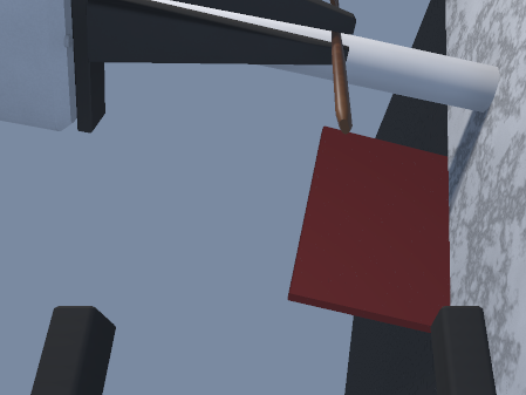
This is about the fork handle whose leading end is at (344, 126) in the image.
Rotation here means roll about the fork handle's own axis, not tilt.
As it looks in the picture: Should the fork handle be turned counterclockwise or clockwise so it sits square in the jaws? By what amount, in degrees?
26° clockwise
